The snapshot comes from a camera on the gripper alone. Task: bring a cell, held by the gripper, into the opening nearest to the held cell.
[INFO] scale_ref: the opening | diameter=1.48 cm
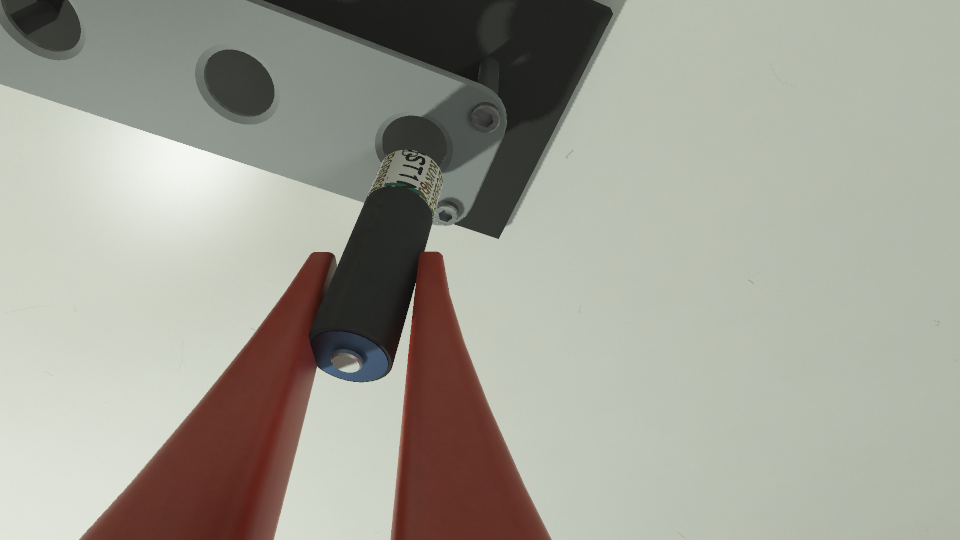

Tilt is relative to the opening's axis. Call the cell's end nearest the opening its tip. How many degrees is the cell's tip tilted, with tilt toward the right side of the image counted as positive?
3°

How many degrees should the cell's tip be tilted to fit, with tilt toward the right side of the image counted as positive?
-3°

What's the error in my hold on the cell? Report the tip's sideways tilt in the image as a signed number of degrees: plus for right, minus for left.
3°

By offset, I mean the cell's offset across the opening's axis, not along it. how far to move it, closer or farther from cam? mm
closer, 3.2 mm

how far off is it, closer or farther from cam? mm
farther, 3.2 mm

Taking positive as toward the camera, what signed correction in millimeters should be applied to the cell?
+3.2 mm

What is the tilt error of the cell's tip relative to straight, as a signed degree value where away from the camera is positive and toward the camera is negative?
-5°

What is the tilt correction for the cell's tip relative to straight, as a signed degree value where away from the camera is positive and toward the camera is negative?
+5°

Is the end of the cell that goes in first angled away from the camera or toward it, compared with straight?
toward

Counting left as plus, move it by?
1.0 mm

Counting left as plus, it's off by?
-1.0 mm

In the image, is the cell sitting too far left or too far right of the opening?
Right
